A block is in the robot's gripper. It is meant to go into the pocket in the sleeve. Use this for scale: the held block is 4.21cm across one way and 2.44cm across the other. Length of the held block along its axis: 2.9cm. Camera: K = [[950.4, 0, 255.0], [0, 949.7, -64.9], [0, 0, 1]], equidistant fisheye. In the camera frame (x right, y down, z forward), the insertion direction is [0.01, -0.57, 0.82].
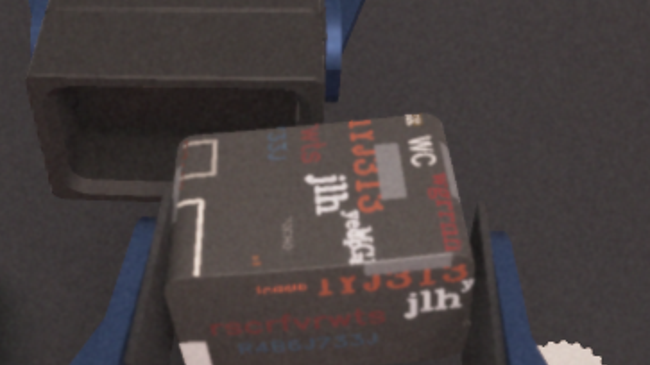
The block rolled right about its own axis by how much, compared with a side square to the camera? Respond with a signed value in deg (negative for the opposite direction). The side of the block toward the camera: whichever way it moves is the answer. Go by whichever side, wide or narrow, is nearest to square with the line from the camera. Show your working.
Across its leading end, its midline runs from x=186, y=190 to x=442, y=167
Square to the camera, that would run from x=186, y=187 to x=442, y=170
So it's rolled about 2° left
=> -2

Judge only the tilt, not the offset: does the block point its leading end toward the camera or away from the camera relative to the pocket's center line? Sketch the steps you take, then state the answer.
If it were straight, the block would be seen about 50° from end-on
It's seen about 44° from end-on
Its rear end leans 50 - 44 = 6° toward the camera, so its leading end points away from the camera
=> away

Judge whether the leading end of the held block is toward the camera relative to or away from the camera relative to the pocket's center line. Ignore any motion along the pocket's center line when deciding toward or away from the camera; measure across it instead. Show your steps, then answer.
Leading end at x=314, y=180, pocket at x=178, y=145
Gap along the axis ≈ 13.8 mm
Pushed straight in, it lands at x=312, y=120
Its miss has a component of 29.3 px toward the camera
Scale that way ≈ 3.86 px/mm
Offset = 29.3 / 3.86 = 7.6 mm
=> toward

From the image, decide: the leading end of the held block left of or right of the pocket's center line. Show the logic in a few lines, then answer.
Leading end at x=314, y=180, pocket at x=178, y=145
Gap along the axis ≈ 13.8 mm
Pushed straight in, it lands at x=312, y=120
Its miss has a component of 133.2 px right
Scale that way ≈ 5.7 px/mm
Offset = 133.2 / 5.7 = 23.4 mm
=> right

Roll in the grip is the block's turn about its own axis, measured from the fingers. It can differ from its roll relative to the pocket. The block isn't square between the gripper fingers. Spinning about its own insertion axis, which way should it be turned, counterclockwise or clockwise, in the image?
clockwise

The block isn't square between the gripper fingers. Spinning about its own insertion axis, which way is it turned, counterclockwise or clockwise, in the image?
counterclockwise

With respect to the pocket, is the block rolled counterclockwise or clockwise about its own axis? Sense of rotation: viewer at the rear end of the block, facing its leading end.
counterclockwise

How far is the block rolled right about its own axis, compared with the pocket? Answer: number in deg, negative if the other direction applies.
-6

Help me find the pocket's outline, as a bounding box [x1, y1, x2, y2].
[50, 93, 299, 191]

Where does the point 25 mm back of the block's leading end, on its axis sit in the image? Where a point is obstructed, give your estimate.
x=321, y=299

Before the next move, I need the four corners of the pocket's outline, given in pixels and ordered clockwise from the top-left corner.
x=50, y=93, x=299, y=96, x=296, y=191, x=70, y=186

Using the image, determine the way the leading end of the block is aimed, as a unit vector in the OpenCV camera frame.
[0.00, -0.49, 0.87]

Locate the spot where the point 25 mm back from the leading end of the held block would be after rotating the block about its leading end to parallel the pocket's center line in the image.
x=319, y=309
